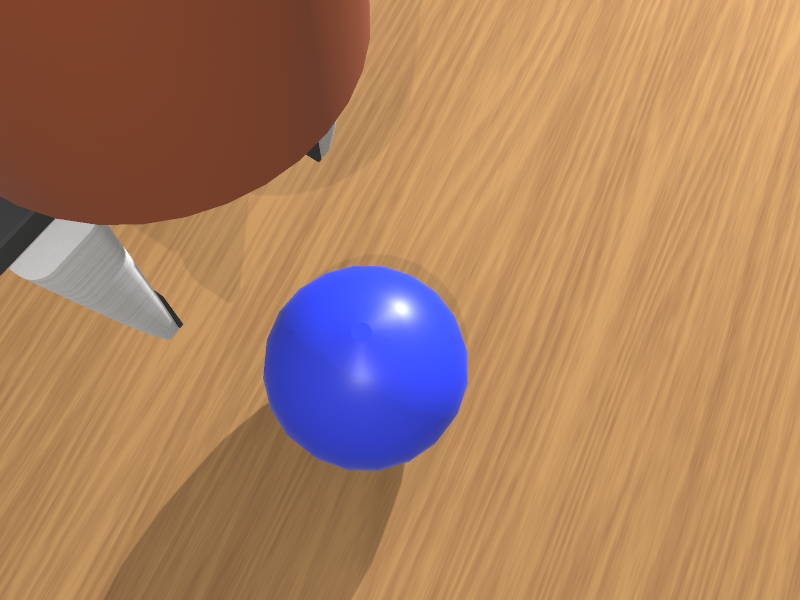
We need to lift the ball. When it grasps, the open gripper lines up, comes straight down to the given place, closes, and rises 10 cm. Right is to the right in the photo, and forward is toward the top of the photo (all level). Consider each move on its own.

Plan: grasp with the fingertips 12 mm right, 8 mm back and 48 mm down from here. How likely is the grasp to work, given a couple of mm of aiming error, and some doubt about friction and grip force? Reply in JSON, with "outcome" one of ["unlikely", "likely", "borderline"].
{"outcome": "unlikely"}

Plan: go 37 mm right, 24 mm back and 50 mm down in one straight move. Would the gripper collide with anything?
Yes

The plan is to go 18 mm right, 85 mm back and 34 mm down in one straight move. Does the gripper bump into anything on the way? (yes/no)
yes

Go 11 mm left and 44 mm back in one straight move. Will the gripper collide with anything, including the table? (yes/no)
no

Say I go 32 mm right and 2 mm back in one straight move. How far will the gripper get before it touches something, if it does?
All the way

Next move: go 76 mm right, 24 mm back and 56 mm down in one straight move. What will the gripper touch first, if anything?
The ball
